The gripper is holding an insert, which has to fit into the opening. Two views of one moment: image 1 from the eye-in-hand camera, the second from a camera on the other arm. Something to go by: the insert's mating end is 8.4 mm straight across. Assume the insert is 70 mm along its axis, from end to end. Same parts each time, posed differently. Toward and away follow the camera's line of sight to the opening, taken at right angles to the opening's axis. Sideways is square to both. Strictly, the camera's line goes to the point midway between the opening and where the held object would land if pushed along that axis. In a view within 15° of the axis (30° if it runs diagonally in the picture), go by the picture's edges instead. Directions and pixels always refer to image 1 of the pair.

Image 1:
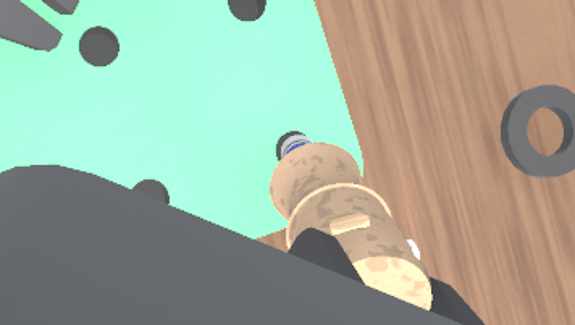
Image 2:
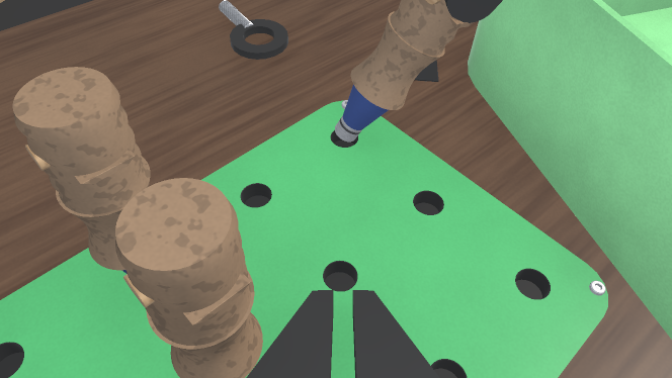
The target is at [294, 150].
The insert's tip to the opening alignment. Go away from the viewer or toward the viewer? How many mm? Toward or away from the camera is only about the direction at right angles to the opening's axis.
0.0 mm
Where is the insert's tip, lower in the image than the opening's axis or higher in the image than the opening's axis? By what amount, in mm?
0.1 mm lower
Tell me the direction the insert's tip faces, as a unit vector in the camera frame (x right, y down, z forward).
[0.00, -0.42, 0.91]

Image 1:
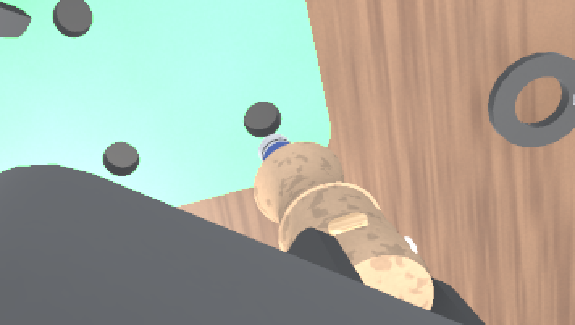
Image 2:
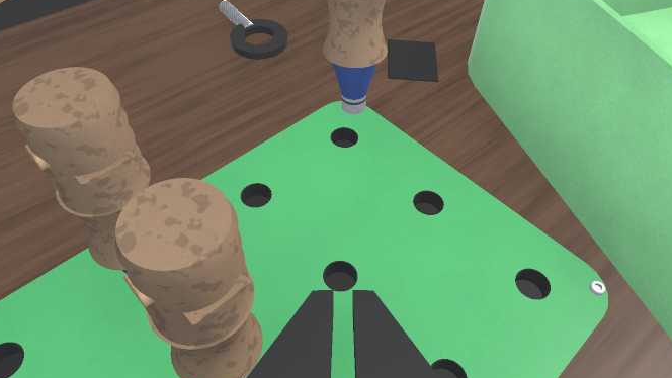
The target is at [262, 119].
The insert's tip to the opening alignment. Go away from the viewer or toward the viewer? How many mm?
4.2 mm toward
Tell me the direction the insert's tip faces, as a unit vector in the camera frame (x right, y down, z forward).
[-0.09, -0.43, 0.90]

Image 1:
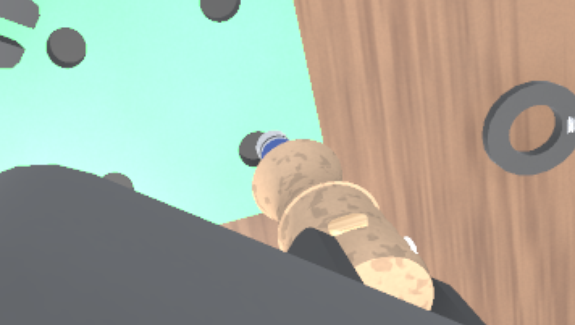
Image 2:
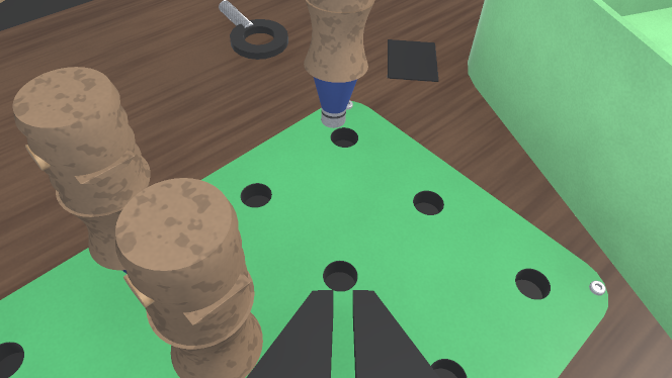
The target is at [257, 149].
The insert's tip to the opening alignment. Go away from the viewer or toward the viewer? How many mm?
1.9 mm away
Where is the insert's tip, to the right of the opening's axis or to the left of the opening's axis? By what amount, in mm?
3.8 mm right
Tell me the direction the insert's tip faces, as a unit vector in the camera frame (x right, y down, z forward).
[-0.10, -0.44, 0.89]

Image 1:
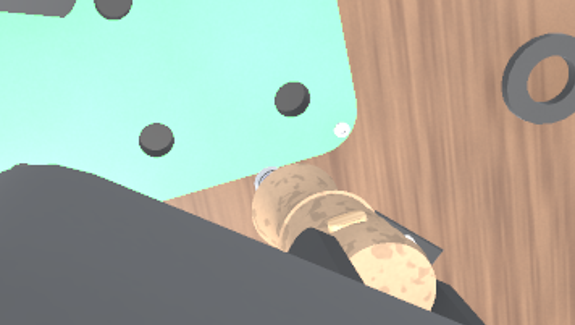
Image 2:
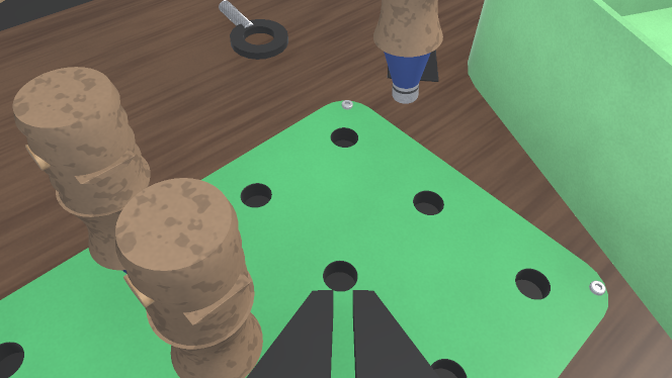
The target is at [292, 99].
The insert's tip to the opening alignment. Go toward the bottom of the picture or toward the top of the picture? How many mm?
16.4 mm up
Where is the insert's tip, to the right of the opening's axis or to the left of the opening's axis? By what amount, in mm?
9.1 mm left
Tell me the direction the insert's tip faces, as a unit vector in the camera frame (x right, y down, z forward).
[-0.10, -0.29, 0.95]

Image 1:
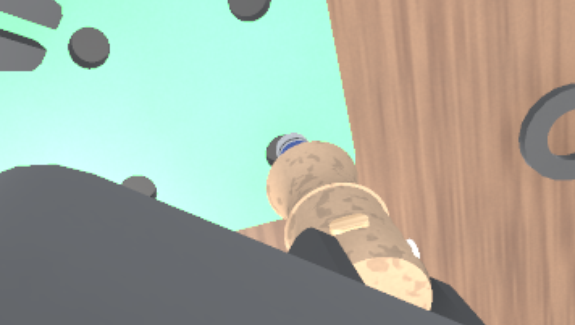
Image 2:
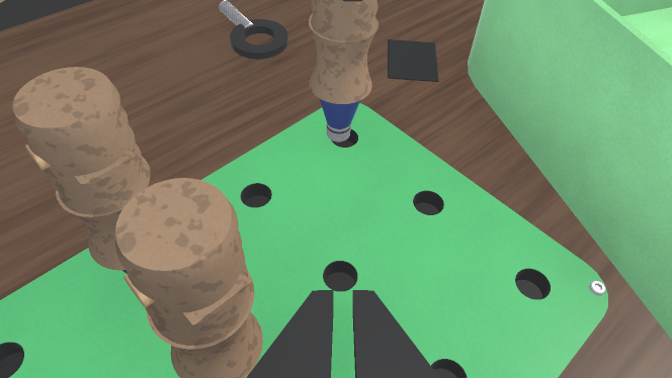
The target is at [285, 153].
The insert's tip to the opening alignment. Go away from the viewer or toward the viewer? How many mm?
0.8 mm away
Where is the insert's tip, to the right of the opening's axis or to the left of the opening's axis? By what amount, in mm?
2.1 mm right
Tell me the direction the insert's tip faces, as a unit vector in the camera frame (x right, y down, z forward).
[-0.02, -0.43, 0.90]
